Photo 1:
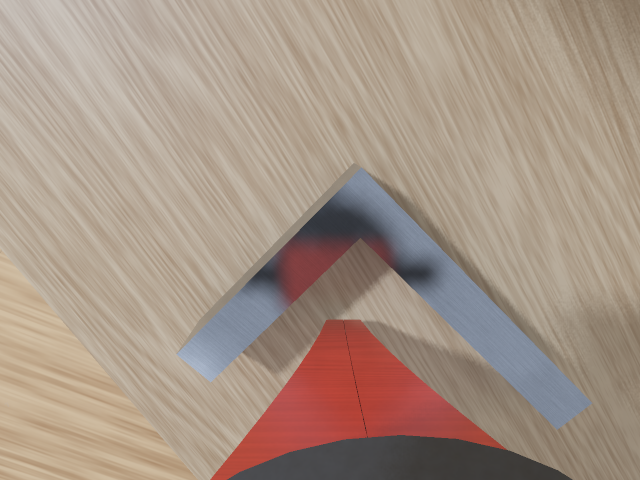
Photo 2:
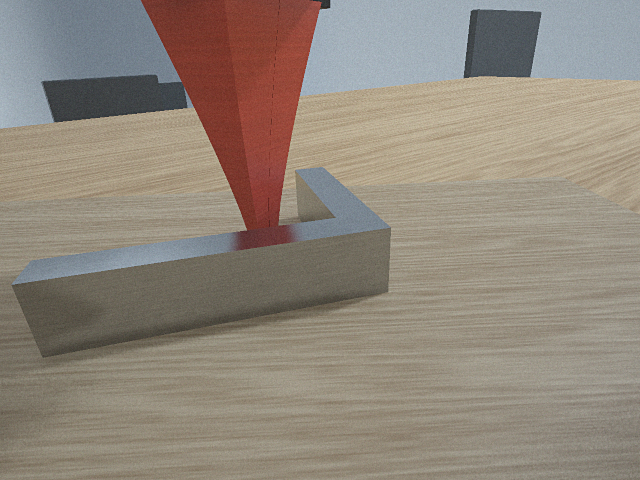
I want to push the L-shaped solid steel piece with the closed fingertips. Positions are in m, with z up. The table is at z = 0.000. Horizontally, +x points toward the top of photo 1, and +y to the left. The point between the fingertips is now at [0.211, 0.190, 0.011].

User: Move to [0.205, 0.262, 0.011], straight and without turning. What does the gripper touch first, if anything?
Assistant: The L-shaped solid steel piece

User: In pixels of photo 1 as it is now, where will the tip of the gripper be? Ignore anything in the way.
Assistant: [174, 338]
